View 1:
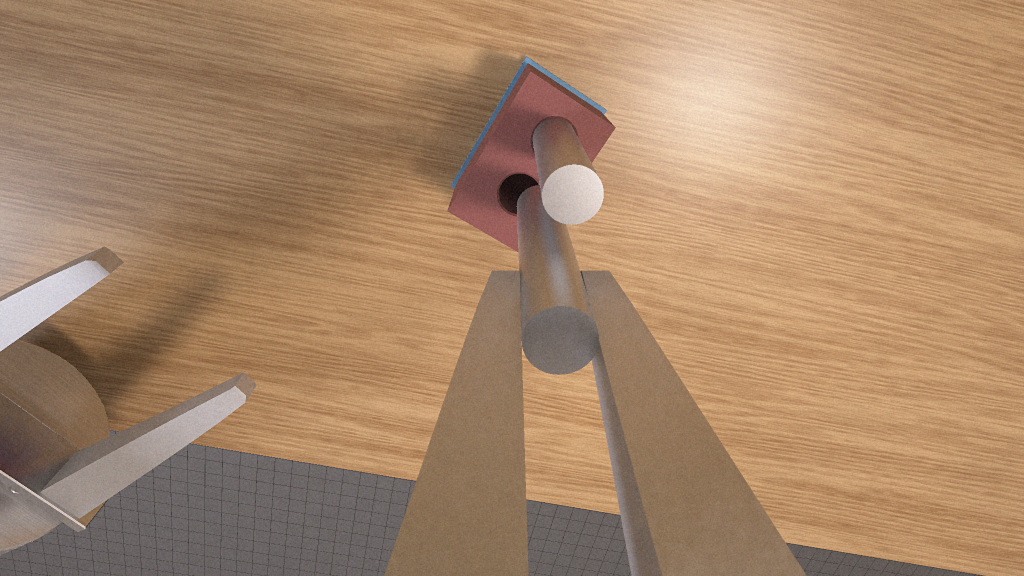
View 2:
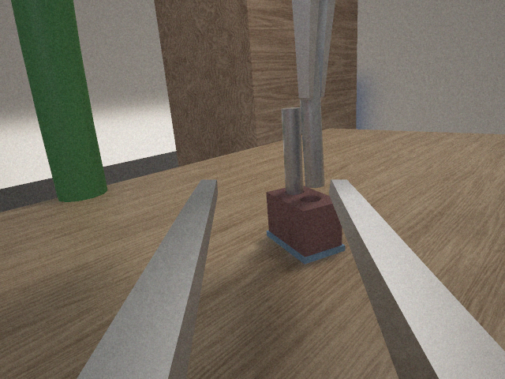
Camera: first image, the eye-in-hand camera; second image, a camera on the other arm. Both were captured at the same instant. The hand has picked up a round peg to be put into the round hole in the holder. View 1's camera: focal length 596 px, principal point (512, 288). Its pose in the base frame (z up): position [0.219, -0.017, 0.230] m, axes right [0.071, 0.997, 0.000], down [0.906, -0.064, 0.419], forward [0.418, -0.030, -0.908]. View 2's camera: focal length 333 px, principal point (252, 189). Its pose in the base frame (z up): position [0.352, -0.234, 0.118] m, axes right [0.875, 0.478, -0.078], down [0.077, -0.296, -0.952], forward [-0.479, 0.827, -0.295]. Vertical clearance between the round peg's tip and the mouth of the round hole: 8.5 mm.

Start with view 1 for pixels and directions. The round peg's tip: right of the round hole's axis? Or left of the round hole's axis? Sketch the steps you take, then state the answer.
Tip at (538, 206), round hole at (519, 194)
Gap along the axis ≈ 8.5 mm
Pushed straight in, it lands at (537, 199)
Its miss has a component of 17.0 px right
Scale that way ≈ 3.01 px/mm
Offset = 17.0 / 3.01 = 5.6 mm
Final answer: right
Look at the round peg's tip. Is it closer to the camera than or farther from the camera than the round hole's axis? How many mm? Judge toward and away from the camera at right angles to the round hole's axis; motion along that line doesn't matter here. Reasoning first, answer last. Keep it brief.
View 1: tip at (538, 206), round hole at (519, 194)
View 2: tip at (315, 185), round hole at (310, 198)
Let g be the gap along the axis, d the offset away from view 1's camera, and s the offset to the right in view 1
s ≈ 5.6 mm
In view 1 it looks 4.1 mm out along the axis: 0.27 g + 0.96 d - 0.05 s = 4.1
In view 2 it looks 9.6 mm out along the axis: 0.94 g - 0.1 d + 0.31 s = 9.6
Solving: g = 8.6 mm, d = 2.1 mm
Final answer: 2.1 mm farther
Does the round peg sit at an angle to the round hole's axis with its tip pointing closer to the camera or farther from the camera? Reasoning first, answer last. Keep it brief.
Tip at (538, 206)
50 mm back along its center line: (547, 260)
If it were straight, that would be at (546, 267)
The difference has a component of 6.7 px closer to the camera
At about 3.8 px/mm, that's 6.7 / 3.8 = 1.8 mm
Its tail end leans asin(1.8 / 50) = 2° that way, so its tip points farther from the camera
Final answer: farther
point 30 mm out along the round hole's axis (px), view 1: (521, 223)
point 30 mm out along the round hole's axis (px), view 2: (308, 157)
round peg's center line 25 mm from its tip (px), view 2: (313, 151)
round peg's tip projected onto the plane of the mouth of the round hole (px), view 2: (315, 196)
